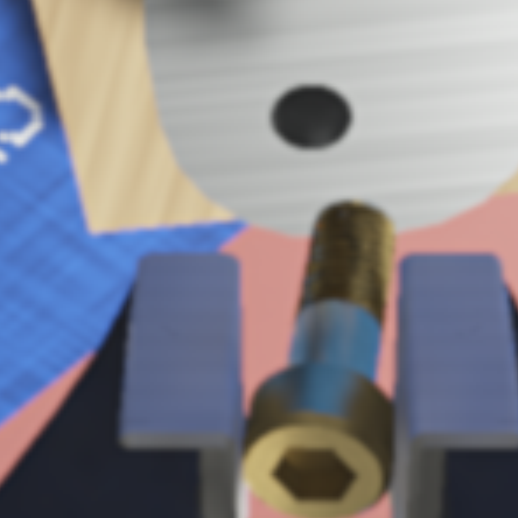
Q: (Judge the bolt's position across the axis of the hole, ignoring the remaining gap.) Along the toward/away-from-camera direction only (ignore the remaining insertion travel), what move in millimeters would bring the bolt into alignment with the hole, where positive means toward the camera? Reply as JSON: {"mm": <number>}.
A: {"mm": -1.2}
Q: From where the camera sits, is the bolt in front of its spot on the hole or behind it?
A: in front
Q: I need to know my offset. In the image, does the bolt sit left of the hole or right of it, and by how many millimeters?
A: Right of it, 2.9 mm
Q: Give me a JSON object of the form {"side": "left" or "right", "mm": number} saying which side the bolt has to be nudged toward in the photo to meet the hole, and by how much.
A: {"side": "left", "mm": 2.9}
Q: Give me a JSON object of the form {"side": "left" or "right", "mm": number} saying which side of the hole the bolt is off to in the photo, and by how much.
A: {"side": "right", "mm": 2.9}
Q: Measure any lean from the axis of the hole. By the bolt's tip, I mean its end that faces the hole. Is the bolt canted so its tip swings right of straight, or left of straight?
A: Right
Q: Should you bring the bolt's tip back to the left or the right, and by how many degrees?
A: The left, 7°
